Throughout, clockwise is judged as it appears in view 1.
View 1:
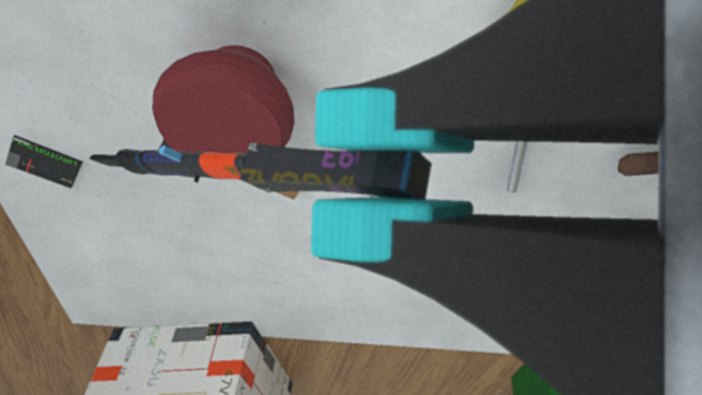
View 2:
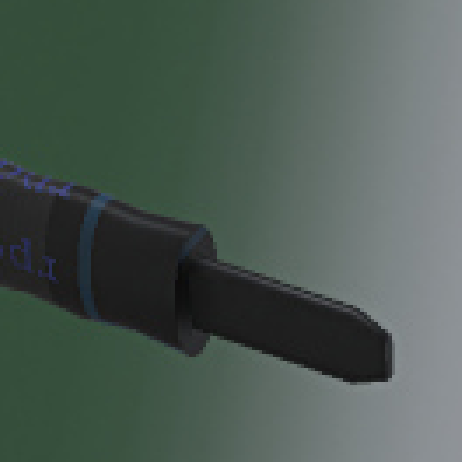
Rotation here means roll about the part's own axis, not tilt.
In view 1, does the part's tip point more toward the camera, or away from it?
away
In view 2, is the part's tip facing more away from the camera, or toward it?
toward
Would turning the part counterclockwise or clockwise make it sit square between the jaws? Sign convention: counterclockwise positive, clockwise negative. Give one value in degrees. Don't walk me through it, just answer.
+18
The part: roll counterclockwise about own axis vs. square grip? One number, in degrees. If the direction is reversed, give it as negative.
-18
